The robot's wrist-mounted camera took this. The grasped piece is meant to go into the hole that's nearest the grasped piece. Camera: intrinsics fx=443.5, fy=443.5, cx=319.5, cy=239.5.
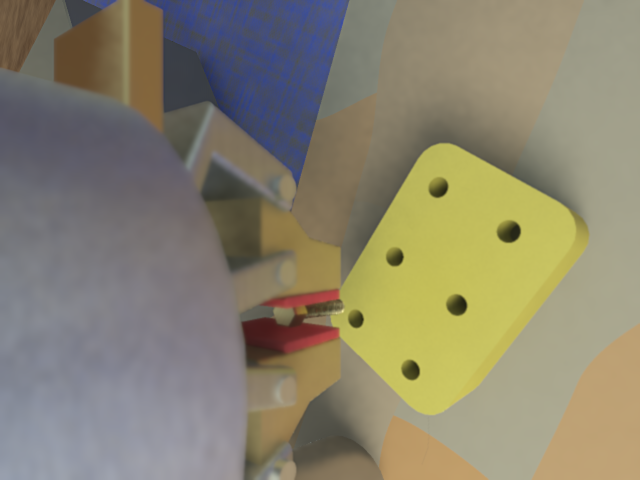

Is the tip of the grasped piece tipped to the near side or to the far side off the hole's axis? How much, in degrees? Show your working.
Tip at [338, 306]
20 mm back along its center line: [288, 311]
If it were straight, that would be at [287, 313]
The difference has a component of 1.1 px to the near side
At about 3.36 px/mm, that's 1.1 / 3.36 = 0.3 mm
Its back end leans asin(0.3 / 20) = 1° that way, so its tip points to the far side
Answer: far side, 1 degree
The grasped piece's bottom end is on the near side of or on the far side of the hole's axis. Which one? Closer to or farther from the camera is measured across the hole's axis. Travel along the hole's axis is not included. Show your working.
Tip at [338, 306], hole at [355, 318]
Gap along the axis ≈ 12.4 mm
Pushed straight in, it lands at [363, 302]
Its miss has a component of 10.5 px to the near side
Scale that way ≈ 2.98 px/mm
Offset = 10.5 / 2.98 = 3.5 mm
Answer: near side
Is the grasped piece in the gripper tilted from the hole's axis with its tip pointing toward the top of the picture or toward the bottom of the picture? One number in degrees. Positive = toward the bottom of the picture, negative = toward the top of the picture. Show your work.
Tip at [338, 306]
20 mm back along its center line: [288, 311]
If it were straight, that would be at [287, 313]
The difference has a component of 1.5 px toward the top of the picture
At about 4.52 px/mm, that's 1.5 / 4.52 = 0.3 mm
Its back end leans asin(0.3 / 20) = 1° that way, so its tip points toward the bottom of the picture
Answer: +1
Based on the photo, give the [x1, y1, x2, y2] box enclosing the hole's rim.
[347, 309, 363, 328]
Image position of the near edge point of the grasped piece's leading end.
[344, 305]
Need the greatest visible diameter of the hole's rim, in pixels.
19 px
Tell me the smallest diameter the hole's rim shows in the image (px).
16 px
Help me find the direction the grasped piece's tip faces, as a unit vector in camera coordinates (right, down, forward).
[0.59, 0.06, 0.80]
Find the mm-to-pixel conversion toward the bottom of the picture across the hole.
3.6
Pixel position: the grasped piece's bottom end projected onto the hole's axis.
[330, 323]
